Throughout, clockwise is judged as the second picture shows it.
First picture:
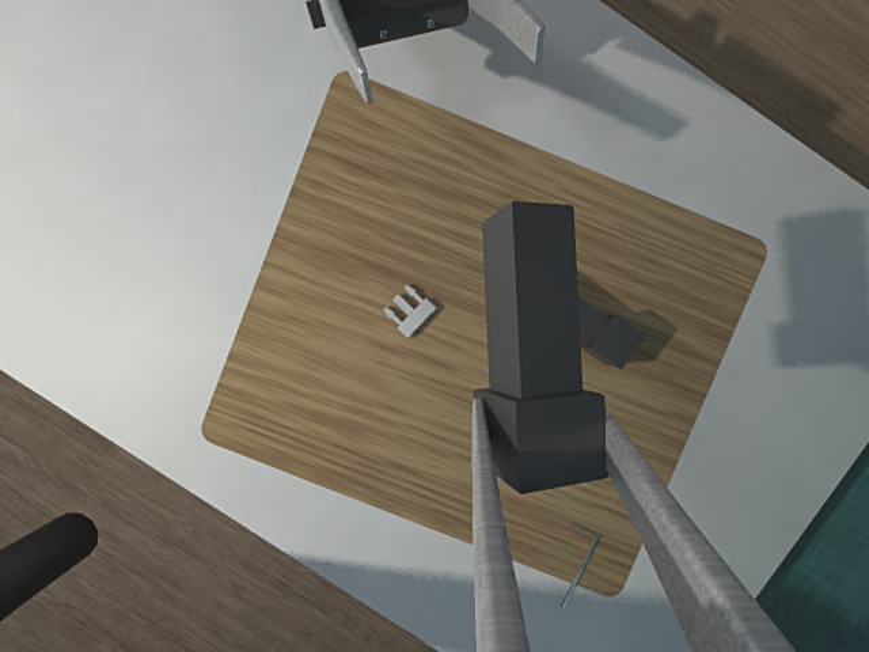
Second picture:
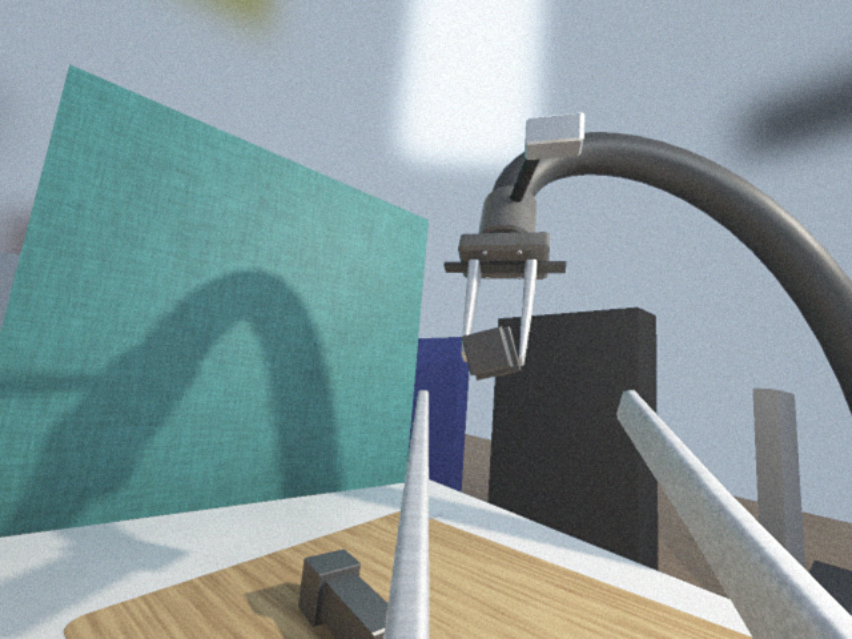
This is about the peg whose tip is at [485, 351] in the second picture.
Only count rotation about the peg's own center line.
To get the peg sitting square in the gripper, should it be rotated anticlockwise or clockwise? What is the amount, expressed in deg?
17.3° clockwise
